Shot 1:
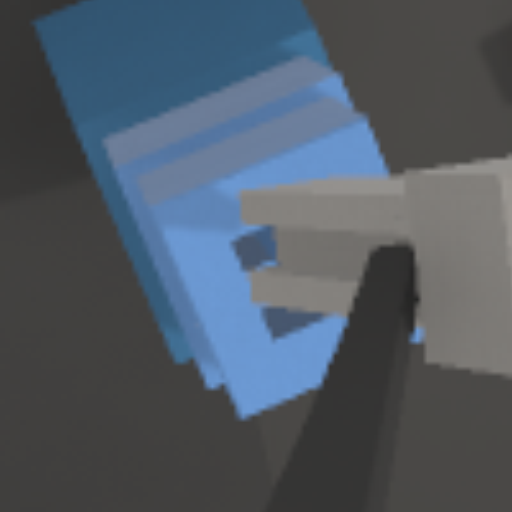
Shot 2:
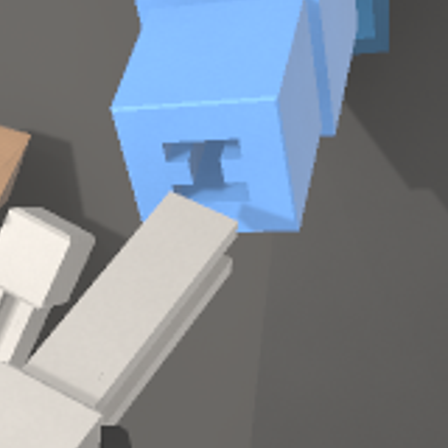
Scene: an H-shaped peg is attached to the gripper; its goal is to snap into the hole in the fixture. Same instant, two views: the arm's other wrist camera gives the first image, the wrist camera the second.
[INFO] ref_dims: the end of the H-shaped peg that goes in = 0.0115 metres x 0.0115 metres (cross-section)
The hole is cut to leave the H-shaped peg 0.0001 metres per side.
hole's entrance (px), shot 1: (302, 269)
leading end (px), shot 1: (296, 239)
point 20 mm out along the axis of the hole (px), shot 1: (329, 302)
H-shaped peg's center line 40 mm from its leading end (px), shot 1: (491, 253)
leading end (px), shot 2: (200, 232)
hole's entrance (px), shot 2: (206, 172)
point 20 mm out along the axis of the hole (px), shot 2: (179, 261)
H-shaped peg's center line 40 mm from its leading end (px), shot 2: (54, 417)
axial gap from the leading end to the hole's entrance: 8 mm
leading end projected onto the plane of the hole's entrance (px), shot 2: (211, 197)
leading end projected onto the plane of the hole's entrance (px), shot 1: (286, 227)
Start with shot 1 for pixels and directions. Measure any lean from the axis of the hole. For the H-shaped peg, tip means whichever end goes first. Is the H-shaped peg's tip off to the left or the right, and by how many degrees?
The left, 17.7°
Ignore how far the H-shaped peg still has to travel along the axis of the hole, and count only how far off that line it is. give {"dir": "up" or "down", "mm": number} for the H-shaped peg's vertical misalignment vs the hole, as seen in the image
{"dir": "up", "mm": 5}
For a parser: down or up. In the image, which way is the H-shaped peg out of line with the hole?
up
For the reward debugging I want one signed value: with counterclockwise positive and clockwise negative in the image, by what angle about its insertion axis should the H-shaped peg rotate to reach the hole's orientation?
16.7°
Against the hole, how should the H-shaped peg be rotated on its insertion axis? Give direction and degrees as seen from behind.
Anticlockwise 16.7°
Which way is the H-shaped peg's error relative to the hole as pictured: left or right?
Left
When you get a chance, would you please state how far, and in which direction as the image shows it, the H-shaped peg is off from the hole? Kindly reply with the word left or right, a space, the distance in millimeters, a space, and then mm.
left 2 mm
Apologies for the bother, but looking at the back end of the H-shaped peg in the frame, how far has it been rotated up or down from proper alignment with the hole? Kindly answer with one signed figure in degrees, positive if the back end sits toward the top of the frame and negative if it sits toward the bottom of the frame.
+5.8°
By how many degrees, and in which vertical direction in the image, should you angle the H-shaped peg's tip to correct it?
5.8° up
